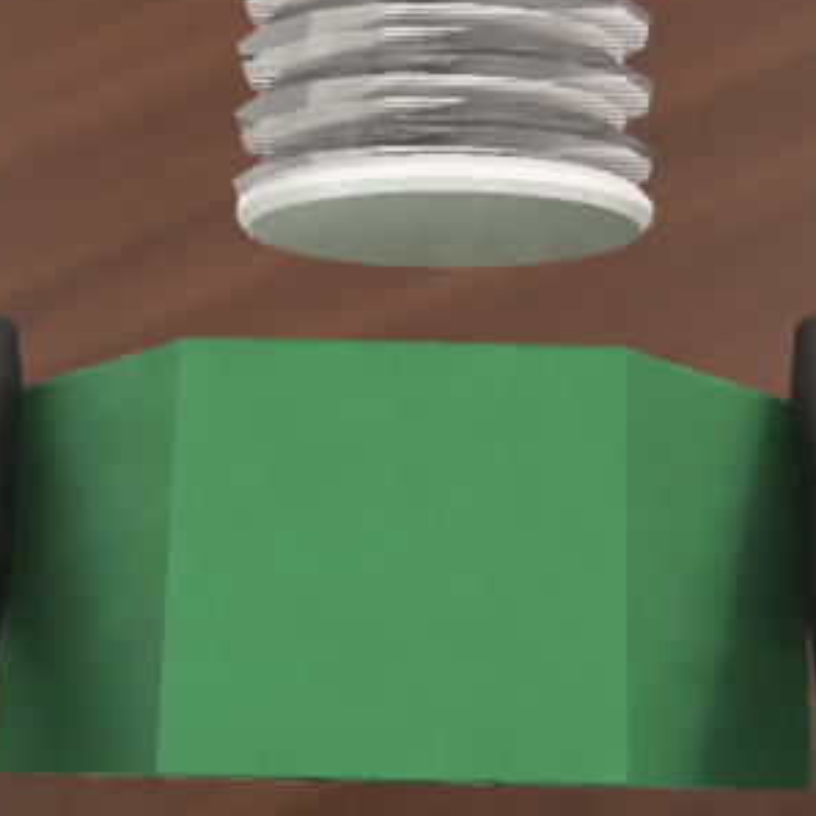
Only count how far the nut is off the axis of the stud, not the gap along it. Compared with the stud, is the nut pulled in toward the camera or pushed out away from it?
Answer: Pushed out
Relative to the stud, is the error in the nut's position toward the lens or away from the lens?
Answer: Away from the lens
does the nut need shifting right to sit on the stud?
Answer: yes
